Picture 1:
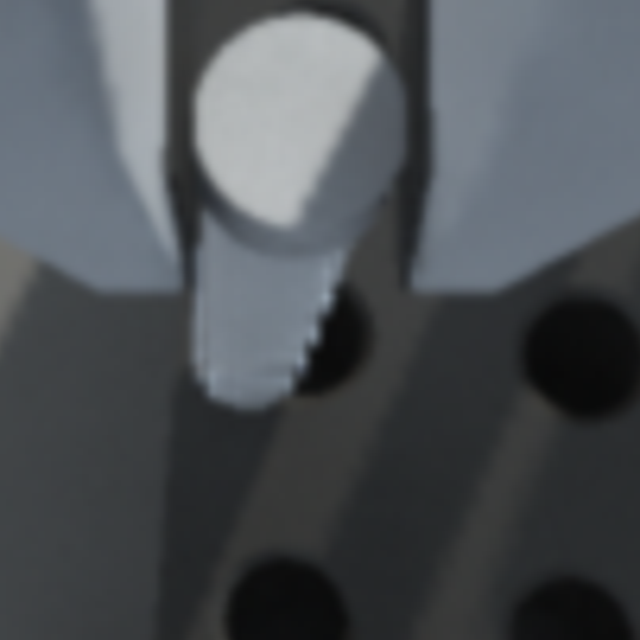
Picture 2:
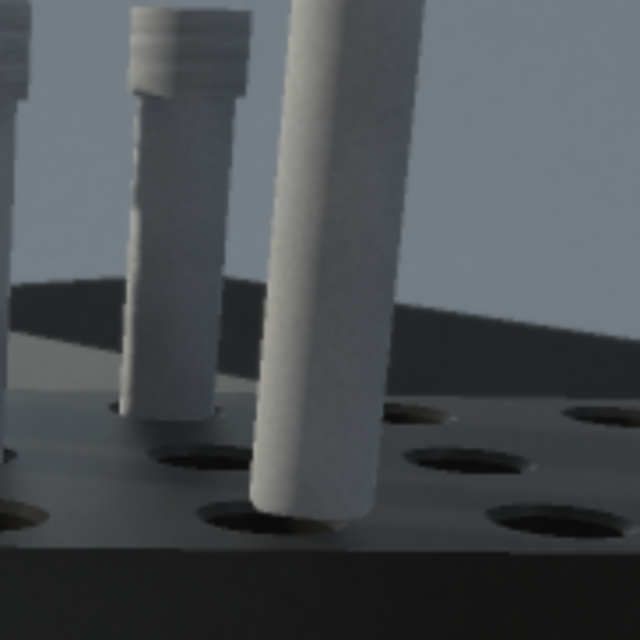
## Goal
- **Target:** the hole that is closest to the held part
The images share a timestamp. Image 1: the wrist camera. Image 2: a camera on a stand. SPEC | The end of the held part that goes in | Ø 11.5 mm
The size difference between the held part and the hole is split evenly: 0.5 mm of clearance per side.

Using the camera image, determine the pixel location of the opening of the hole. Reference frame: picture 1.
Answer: (304, 335)
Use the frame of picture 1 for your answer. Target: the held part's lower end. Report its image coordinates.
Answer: (248, 351)
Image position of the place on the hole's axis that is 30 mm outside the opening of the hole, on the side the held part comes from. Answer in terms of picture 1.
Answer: (305, 264)
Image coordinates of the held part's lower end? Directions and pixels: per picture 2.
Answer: (310, 510)
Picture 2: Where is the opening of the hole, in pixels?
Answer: (270, 517)
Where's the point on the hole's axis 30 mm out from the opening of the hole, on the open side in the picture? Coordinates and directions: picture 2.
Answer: (296, 196)
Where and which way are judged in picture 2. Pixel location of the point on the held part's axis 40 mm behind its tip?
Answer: (352, 61)
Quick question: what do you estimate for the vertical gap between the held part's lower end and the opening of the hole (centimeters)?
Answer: 0.20 cm
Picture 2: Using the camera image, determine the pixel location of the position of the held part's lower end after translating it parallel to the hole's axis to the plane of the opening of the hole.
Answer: (308, 530)
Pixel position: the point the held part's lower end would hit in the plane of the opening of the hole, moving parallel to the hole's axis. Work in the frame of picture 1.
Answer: (249, 355)
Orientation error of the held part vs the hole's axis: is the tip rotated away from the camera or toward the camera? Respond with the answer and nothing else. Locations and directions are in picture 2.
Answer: Toward
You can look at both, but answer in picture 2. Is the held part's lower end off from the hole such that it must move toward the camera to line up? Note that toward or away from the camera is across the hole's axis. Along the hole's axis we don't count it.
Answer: No
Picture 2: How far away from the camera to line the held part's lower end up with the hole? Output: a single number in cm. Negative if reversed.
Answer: 0.47
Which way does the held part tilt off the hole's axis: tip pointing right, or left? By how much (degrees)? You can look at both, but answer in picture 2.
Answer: Left, 0.4 degrees
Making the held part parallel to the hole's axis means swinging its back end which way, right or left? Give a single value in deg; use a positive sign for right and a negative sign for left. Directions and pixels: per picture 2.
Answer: -0.4
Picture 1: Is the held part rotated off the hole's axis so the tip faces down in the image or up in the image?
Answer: Up
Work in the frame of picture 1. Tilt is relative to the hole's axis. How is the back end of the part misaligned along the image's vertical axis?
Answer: Tilted down
